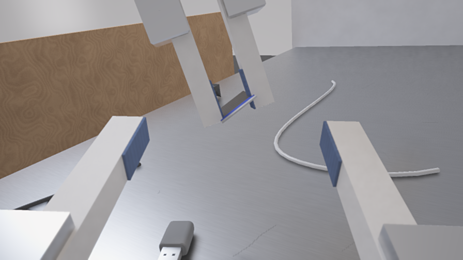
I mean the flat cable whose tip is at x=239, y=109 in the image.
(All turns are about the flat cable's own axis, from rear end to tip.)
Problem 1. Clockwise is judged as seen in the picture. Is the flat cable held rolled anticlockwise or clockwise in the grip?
anticlockwise
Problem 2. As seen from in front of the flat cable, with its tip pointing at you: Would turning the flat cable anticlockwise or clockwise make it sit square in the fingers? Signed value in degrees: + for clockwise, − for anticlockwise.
18
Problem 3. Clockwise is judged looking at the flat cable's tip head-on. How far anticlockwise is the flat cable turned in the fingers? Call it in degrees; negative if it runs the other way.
18
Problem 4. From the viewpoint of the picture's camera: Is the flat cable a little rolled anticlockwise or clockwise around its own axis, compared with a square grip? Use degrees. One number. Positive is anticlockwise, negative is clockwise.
18
